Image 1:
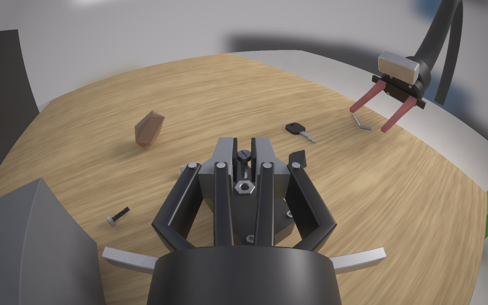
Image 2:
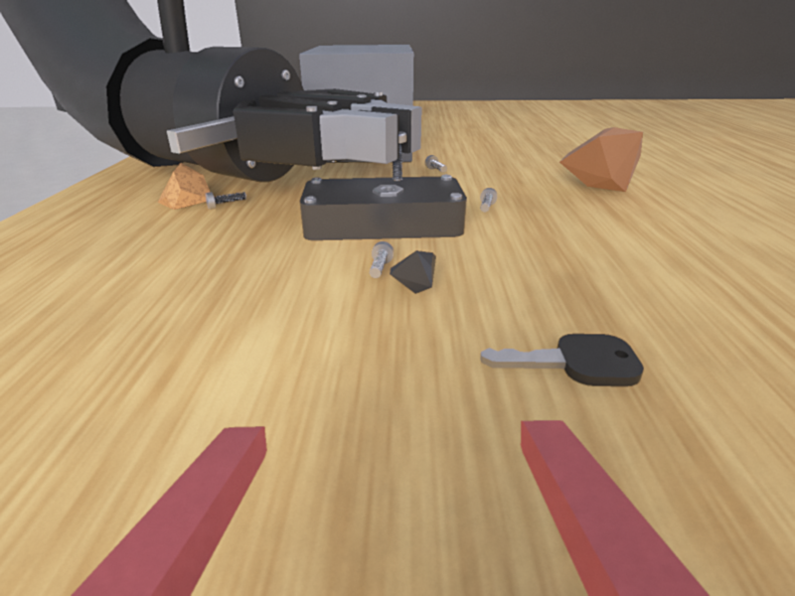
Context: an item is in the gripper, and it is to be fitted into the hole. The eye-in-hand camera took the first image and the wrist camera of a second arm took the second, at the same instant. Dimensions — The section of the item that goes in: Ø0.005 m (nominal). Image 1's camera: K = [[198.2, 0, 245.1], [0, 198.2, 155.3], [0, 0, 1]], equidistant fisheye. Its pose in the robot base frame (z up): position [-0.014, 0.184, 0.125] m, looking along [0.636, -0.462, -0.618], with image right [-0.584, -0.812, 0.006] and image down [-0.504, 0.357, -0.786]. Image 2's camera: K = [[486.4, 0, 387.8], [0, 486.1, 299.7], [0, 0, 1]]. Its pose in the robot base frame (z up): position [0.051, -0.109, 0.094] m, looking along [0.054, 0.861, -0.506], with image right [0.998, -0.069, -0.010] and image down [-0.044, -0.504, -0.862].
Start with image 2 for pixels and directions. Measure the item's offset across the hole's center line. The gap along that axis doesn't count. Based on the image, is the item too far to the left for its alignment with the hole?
No

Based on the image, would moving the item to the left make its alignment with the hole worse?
No

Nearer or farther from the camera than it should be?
nearer
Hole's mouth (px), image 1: (244, 186)
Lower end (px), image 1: (244, 176)
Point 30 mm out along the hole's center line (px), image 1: (244, 153)
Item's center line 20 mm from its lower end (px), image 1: (244, 155)
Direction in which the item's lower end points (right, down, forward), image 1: [0.00, 0.76, 0.65]
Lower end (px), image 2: (397, 179)
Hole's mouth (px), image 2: (388, 188)
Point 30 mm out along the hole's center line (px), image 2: (387, 125)
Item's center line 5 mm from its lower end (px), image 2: (397, 168)
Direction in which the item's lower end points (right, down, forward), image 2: [0.05, 0.87, 0.48]
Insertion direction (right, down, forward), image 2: [0.01, 0.86, 0.51]
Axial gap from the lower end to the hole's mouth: 5 mm
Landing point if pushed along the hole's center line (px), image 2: (397, 190)
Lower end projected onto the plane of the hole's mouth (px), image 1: (244, 181)
